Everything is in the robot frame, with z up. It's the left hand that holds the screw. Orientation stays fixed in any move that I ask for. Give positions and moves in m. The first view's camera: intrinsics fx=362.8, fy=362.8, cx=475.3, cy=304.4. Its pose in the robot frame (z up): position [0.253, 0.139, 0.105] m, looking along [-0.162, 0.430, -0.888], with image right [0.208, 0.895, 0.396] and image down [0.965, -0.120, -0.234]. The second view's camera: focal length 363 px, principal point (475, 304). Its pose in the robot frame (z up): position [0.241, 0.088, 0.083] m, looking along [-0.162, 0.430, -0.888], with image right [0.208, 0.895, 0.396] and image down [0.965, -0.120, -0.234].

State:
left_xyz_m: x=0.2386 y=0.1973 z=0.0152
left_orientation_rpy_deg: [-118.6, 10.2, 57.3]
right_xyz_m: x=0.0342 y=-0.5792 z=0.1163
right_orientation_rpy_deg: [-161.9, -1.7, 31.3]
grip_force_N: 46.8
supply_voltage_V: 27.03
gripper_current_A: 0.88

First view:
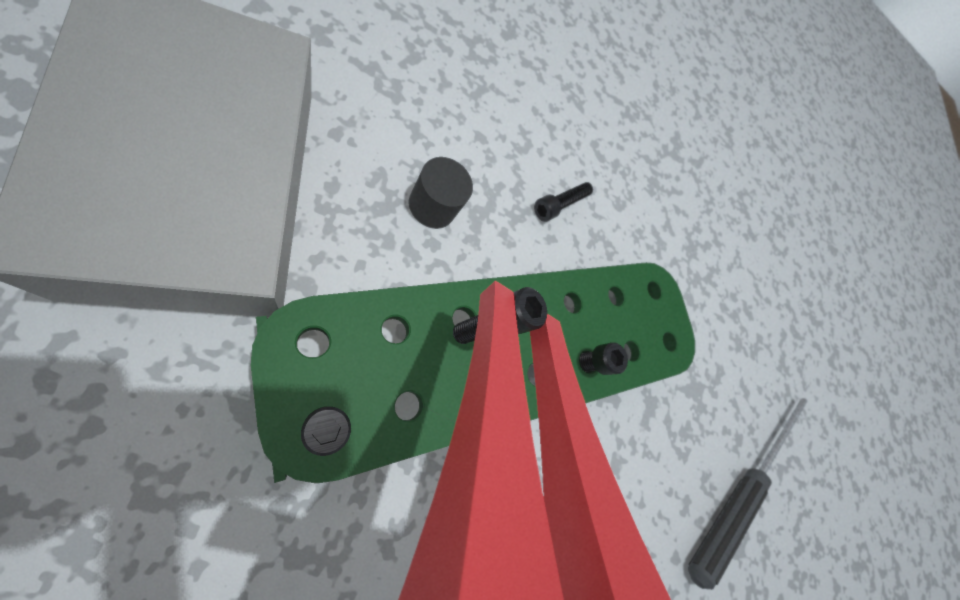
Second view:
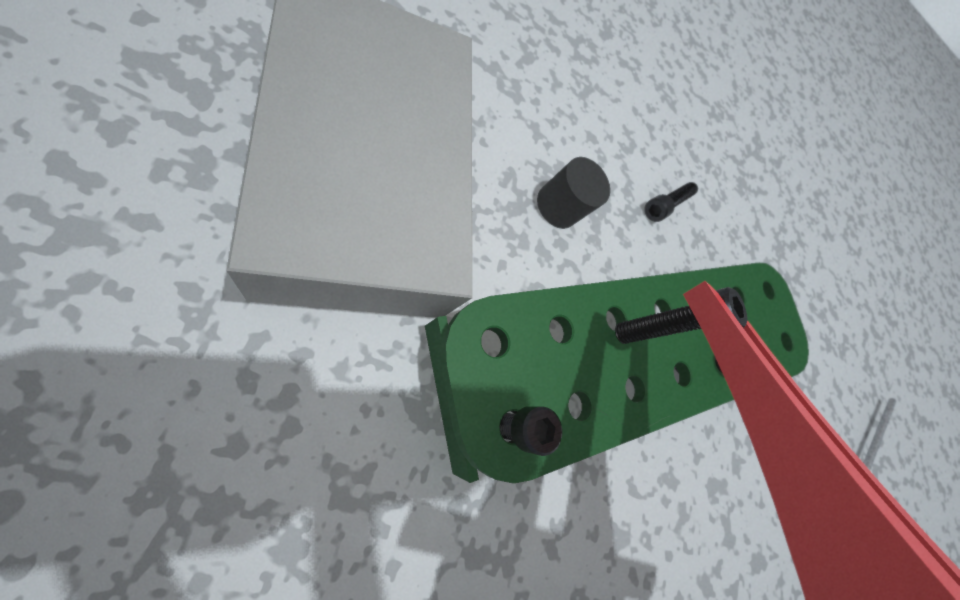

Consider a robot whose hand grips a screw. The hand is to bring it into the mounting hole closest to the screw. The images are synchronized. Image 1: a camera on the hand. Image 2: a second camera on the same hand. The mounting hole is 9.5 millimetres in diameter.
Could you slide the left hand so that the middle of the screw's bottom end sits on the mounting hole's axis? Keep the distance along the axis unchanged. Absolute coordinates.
x=0.2330 y=0.2016 z=0.0152

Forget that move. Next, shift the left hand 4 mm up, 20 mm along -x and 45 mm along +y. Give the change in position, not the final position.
x=-0.0200 y=0.0450 z=0.0040
